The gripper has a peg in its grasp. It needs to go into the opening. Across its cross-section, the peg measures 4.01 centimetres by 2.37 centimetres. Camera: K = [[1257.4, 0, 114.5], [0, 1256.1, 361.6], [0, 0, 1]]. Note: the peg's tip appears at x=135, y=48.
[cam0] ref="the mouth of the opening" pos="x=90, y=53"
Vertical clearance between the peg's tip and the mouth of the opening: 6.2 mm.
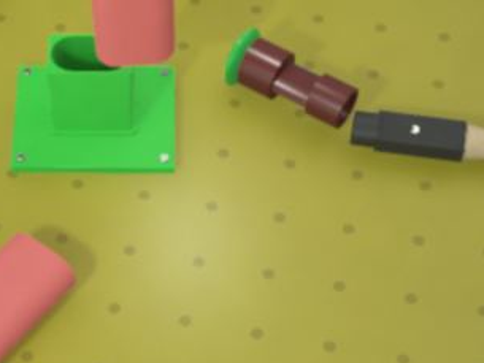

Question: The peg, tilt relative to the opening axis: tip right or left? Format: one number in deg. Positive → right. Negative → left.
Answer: 2
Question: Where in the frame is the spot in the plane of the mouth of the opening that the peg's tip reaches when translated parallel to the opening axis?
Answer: x=135, y=56
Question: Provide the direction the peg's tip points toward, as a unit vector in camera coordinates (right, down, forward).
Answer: [0.06, 0.51, 0.86]
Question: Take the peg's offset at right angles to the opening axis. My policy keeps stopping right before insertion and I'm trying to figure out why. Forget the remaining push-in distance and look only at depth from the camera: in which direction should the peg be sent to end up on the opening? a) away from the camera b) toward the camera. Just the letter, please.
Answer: a
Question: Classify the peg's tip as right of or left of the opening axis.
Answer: Right
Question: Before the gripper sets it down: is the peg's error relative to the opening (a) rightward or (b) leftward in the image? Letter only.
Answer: a
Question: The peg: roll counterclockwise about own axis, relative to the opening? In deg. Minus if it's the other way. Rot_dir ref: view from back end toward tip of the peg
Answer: 5
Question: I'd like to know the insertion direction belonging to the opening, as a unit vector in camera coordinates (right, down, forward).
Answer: [0.02, 0.49, 0.87]
